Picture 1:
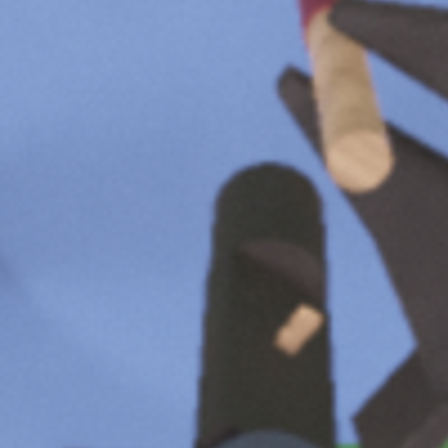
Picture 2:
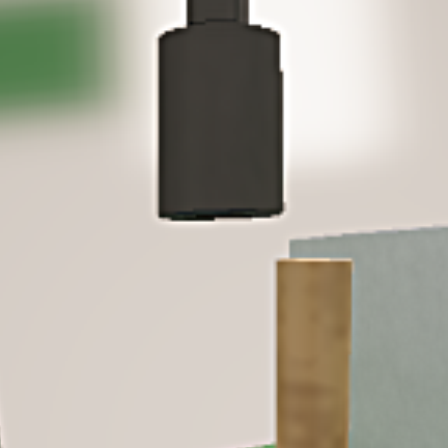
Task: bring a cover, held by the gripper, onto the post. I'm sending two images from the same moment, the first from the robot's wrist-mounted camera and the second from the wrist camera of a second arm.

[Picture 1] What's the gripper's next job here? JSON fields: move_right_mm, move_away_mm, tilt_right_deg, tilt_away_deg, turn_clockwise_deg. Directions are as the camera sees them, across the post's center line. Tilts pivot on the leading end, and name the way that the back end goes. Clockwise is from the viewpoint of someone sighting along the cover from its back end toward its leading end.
{"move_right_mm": 11.7, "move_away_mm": -2.5, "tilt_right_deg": 2, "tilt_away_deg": 0, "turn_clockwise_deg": 0}
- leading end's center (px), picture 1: [268, 211]
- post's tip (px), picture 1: [359, 161]
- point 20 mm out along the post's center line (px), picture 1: [375, 239]
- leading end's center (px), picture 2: [220, 216]
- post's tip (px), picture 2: [313, 259]
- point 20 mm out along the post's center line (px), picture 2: [316, 63]
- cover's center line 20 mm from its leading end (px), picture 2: [219, 39]
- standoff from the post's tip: 5 mm
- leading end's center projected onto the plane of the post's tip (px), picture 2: [220, 258]
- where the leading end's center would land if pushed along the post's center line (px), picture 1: [267, 195]
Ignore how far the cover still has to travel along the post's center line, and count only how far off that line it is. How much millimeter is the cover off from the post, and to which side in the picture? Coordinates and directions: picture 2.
10 mm to the left
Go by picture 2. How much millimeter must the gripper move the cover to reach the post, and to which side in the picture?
10 mm to the right
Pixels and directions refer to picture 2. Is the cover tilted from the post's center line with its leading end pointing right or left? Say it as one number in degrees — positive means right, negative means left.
1
